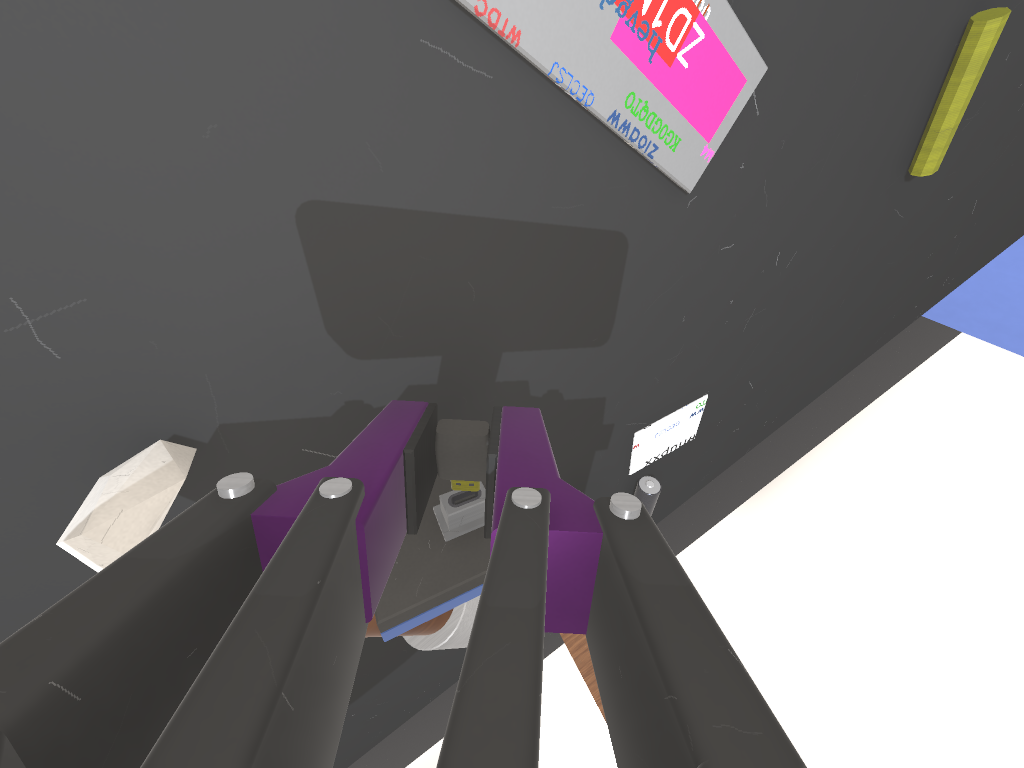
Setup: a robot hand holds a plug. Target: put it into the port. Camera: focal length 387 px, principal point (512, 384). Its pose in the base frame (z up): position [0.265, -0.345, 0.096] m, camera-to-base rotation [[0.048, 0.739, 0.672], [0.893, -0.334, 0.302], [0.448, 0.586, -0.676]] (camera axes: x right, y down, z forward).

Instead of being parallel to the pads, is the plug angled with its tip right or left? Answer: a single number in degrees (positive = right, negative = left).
0
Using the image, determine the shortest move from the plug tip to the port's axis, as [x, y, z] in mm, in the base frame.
[0.0, 0.4, -2.3]
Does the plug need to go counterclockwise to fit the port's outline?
Yes
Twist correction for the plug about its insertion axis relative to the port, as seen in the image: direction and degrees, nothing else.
counterclockwise 28°
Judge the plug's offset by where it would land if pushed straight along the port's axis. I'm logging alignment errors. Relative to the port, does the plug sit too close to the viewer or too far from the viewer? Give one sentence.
It sits too close to the viewer.
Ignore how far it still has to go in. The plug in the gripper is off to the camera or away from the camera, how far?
To the camera, 2.3 mm.
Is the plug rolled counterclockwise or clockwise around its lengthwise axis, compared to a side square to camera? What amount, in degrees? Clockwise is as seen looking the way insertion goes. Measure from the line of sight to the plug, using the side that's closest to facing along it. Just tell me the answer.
9° clockwise
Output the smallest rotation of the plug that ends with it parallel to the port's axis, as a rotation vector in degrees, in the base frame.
[0, 0, 0]
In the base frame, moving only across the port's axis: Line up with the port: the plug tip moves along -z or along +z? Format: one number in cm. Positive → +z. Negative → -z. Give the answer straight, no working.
-0.23
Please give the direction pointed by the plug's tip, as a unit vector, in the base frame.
[0.99, -0.11, 0.00]
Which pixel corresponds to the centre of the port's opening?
(465, 496)
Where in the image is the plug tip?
(465, 487)
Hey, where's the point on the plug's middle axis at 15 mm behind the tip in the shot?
(464, 453)
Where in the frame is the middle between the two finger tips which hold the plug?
(465, 440)
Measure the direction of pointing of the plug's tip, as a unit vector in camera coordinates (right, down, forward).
[-0.05, 0.77, 0.64]
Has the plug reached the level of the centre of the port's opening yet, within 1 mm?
No
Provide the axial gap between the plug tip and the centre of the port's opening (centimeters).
0.78
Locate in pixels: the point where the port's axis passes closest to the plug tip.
(464, 481)
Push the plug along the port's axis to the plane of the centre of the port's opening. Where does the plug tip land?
(466, 503)
